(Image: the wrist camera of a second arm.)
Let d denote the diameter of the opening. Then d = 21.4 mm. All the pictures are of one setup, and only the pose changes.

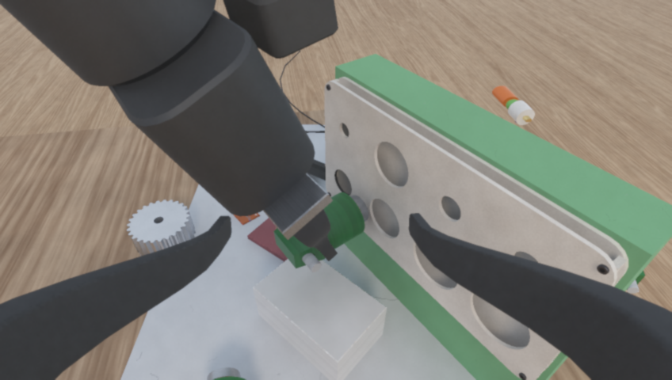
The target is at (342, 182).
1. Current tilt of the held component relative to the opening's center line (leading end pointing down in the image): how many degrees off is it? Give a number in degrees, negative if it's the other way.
-1
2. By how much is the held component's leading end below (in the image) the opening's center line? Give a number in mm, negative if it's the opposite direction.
22.2
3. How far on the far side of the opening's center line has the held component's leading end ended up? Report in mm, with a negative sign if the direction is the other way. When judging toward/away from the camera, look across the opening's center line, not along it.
-7.4

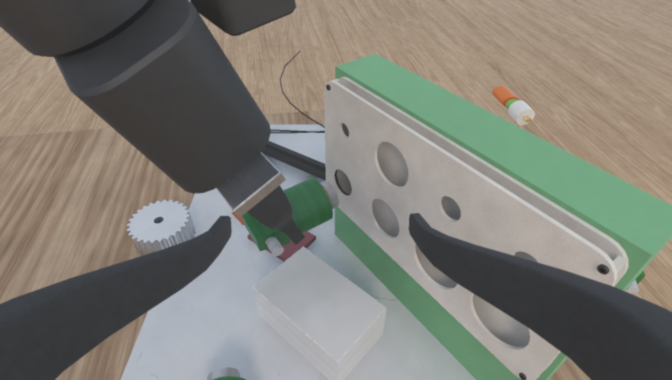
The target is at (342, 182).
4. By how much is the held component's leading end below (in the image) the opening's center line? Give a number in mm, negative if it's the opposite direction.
3.6
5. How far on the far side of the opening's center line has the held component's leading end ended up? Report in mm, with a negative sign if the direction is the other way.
-3.5

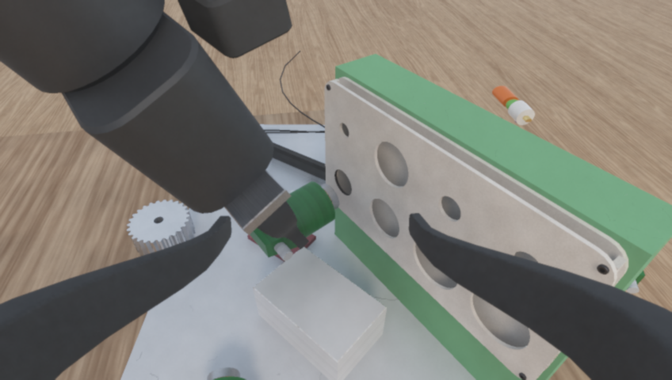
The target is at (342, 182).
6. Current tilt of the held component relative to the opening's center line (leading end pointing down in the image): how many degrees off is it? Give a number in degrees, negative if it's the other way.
-4
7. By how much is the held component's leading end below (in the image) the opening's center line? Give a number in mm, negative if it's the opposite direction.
4.9
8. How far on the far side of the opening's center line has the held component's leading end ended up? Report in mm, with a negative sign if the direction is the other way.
5.1

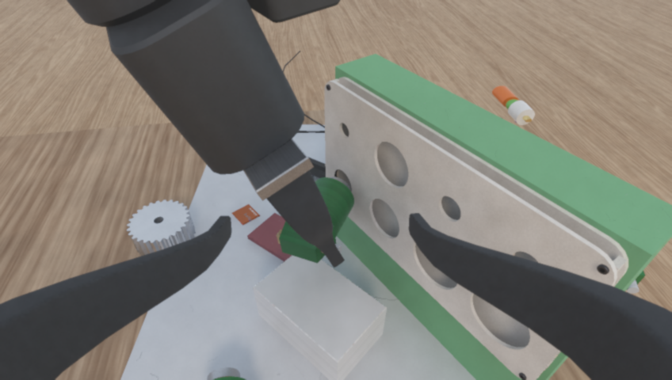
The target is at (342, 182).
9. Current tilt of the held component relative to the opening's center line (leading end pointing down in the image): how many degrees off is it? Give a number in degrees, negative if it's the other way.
-23
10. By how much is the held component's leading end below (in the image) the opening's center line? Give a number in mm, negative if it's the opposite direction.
1.8
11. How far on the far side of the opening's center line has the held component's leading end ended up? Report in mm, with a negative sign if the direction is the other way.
-0.3

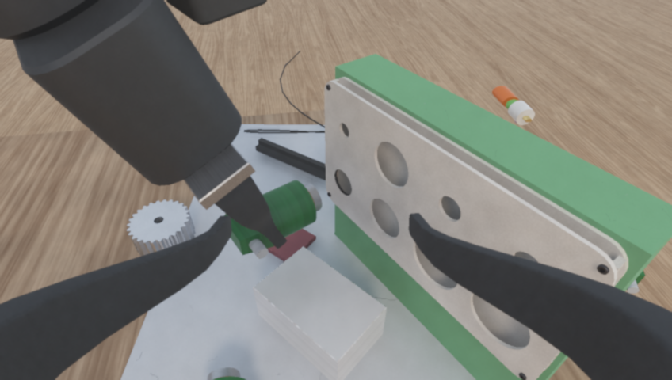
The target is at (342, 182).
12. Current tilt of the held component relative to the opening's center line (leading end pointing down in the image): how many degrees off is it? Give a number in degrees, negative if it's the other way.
0
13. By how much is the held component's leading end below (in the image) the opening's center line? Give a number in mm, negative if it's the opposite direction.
0.0
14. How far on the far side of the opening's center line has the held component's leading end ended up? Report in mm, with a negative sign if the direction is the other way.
0.0

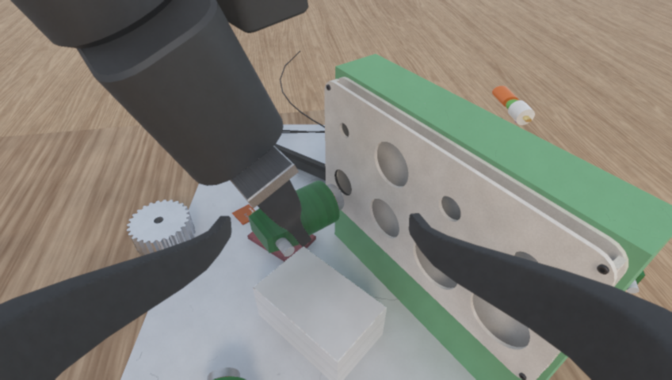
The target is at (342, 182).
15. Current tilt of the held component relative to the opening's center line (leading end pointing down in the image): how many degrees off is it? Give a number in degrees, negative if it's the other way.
0
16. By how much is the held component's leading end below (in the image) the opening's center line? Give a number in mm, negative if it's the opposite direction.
6.9

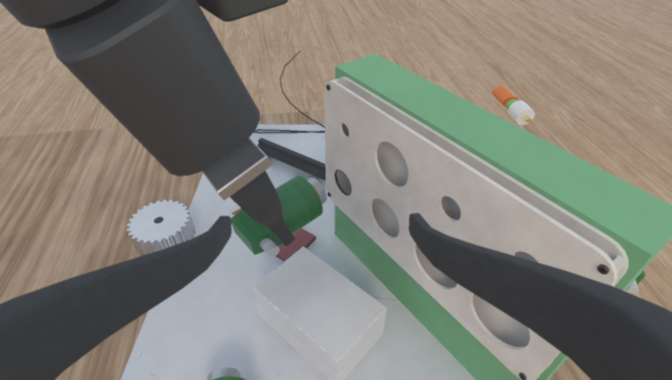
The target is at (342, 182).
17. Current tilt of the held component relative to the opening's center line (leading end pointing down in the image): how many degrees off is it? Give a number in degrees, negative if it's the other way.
-6
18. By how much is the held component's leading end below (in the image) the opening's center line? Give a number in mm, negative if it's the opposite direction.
-3.2
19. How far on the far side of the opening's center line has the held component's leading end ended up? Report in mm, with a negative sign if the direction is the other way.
0.3

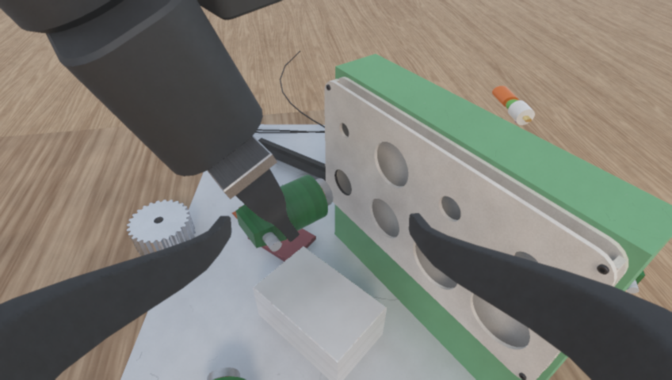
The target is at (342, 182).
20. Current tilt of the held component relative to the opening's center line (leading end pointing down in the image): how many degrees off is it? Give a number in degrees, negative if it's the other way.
0
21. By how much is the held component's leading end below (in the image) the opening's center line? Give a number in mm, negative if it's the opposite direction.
0.0
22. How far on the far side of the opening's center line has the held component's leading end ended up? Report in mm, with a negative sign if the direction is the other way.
0.1
